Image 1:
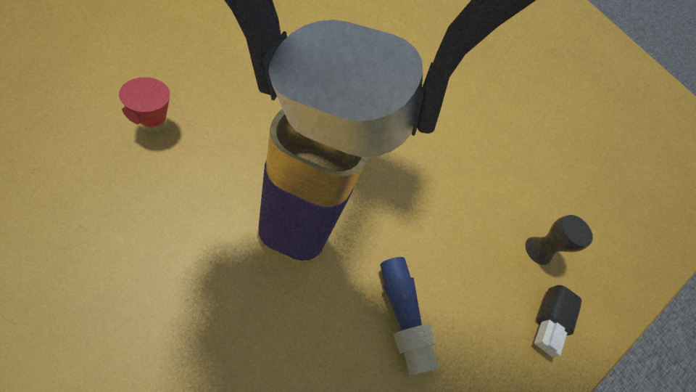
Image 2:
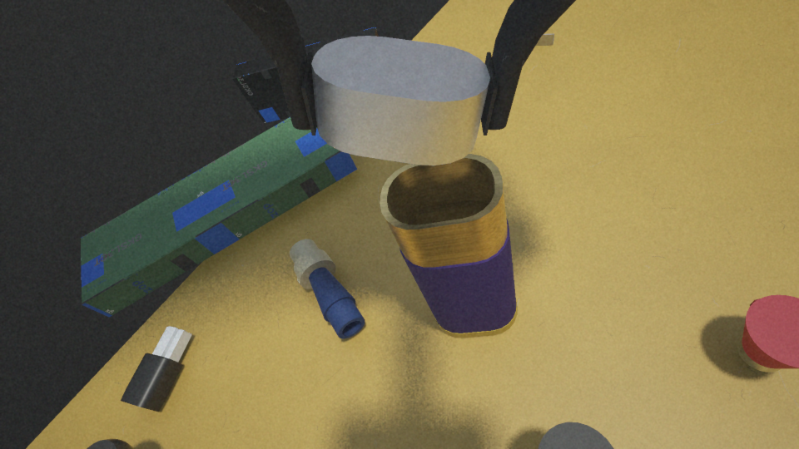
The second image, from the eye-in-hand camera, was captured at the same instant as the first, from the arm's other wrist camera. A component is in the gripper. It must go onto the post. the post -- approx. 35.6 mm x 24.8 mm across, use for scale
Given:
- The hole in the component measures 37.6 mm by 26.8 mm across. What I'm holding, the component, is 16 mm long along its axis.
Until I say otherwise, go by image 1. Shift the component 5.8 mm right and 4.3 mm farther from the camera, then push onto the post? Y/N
No. That move goes the wrong way. Tilt the component's top 20° right and 9° farther from the camera, pivoting on its bottom. Twist it 8° counterclockwise, as seen from its top. Shift the component 5.8 mm left and 4.3 mm farther from the camera. Then slide it straight on.
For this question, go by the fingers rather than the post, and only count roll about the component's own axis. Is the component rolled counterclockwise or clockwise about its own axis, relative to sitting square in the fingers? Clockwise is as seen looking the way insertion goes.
Clockwise
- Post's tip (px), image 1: (321, 138)
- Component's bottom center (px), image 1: (350, 107)
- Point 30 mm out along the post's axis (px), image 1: (340, 73)
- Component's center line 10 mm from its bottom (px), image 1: (346, 83)
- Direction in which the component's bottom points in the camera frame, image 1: [0.12, 0.43, 0.89]
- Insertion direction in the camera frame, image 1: [-0.25, 0.48, 0.84]
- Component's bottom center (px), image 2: (397, 127)
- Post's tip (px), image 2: (439, 190)
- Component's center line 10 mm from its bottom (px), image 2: (399, 90)
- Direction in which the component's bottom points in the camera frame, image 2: [-0.07, 0.70, 0.71]
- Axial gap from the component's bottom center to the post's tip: 23.2 mm
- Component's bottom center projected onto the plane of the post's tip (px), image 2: (417, 184)
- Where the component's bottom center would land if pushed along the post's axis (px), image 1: (333, 153)
